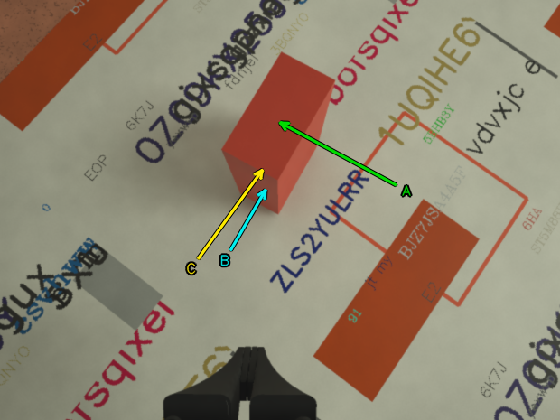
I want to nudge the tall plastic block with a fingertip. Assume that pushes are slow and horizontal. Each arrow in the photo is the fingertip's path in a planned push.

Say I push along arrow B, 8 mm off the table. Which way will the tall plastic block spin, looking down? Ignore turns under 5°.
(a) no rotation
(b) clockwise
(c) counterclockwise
a
